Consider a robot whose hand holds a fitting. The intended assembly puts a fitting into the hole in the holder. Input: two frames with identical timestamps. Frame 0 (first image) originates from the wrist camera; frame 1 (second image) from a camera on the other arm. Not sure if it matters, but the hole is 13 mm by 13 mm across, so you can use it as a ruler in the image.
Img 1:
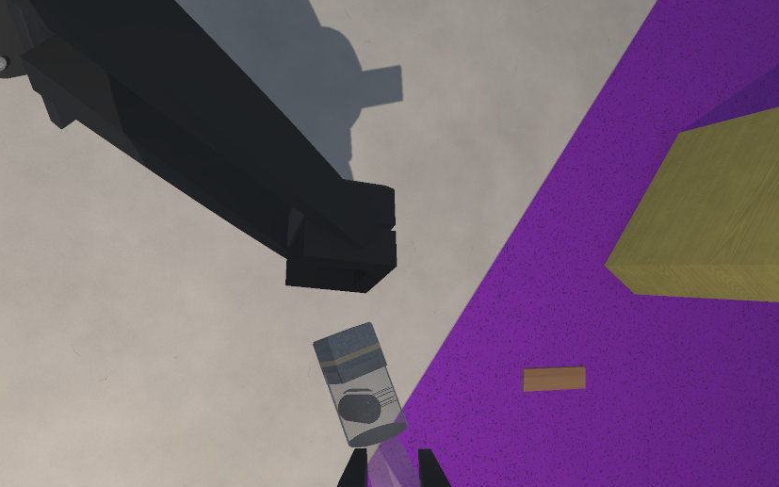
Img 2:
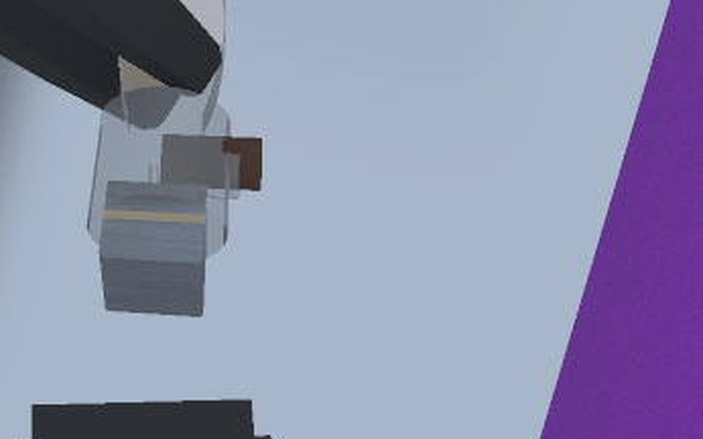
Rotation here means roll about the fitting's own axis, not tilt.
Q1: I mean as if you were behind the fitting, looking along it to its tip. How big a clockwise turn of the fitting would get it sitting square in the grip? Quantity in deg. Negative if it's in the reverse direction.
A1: -26
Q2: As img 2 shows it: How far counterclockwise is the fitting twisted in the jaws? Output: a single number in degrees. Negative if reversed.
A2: +26
